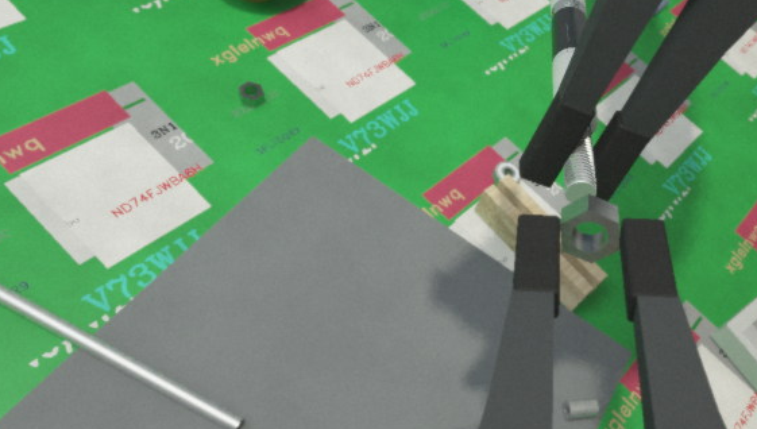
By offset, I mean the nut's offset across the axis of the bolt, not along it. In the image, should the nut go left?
Yes
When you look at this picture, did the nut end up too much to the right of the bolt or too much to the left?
right
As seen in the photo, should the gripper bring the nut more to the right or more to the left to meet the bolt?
It should bring it more to the left.
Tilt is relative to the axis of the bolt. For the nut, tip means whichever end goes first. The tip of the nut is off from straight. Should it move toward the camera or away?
toward
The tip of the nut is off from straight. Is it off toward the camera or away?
away
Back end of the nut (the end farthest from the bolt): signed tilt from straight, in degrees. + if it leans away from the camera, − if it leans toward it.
-9°
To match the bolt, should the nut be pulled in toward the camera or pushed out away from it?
Pushed out
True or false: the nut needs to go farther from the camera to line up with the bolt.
True
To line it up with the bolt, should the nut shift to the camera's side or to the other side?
the other side
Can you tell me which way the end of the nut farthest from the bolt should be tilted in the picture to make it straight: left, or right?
Right
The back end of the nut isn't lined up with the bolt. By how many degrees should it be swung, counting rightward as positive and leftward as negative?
+4°
